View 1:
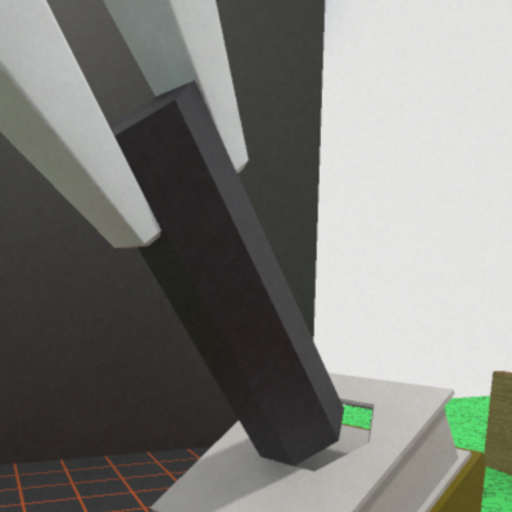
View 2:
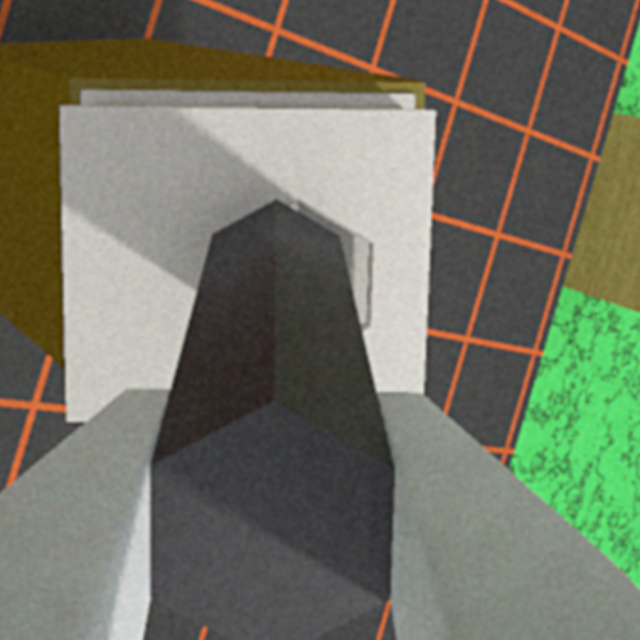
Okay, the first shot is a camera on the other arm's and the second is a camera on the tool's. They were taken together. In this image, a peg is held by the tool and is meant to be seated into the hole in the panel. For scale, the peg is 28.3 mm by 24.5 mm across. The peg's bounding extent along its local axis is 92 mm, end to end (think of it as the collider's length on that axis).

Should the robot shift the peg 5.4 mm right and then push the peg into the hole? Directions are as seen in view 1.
Not yet. Swing the peg's tail end 2° right, pivoting on its tip. Then make that move, and push it straight in.

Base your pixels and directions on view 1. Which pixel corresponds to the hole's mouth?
(322, 432)

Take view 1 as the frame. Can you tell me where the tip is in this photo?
(302, 432)

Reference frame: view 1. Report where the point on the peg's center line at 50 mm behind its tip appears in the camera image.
(225, 285)

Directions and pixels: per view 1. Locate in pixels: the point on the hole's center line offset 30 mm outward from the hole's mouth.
(285, 347)

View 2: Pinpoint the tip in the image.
(275, 270)

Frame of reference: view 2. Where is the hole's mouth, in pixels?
(296, 284)

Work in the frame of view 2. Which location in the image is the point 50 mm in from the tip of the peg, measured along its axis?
(273, 371)

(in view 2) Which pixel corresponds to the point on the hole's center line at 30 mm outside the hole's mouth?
(304, 342)

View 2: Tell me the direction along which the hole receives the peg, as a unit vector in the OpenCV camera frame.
[-0.04, -0.17, 0.98]

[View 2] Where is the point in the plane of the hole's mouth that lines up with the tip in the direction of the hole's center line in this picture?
(275, 267)

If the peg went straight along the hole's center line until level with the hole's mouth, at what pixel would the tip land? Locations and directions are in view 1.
(305, 439)

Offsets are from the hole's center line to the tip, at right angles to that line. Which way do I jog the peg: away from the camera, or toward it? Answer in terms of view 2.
away

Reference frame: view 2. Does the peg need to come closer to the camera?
No.
